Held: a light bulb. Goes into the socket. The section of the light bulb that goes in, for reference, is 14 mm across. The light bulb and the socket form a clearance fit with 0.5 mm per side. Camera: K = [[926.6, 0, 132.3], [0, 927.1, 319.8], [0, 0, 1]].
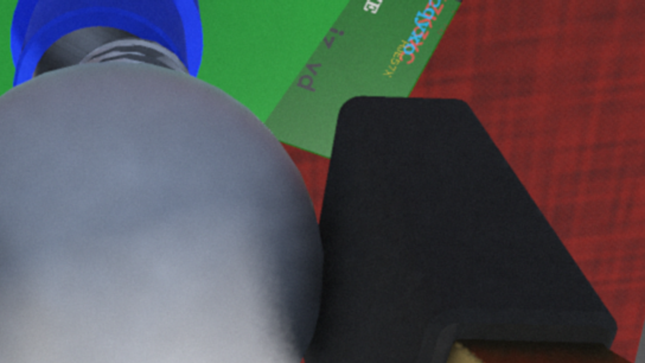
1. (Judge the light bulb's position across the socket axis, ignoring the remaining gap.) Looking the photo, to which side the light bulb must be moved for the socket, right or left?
Left

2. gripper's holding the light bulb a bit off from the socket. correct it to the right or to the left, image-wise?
to the left

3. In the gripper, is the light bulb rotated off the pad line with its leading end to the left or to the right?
right

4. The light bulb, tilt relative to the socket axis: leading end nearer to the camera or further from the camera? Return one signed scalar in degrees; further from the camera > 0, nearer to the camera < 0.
-1

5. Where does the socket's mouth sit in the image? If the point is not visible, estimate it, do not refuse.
(101, 97)

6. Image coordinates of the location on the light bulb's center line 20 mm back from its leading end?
(123, 194)

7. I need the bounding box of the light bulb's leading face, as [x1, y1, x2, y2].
[67, 37, 195, 157]

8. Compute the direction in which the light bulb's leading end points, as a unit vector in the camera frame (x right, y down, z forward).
[0.03, -0.60, 0.80]

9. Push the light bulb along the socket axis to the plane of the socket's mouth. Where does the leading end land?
(131, 98)

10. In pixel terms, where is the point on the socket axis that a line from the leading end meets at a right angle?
(101, 98)

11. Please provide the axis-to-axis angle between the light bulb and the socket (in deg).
1
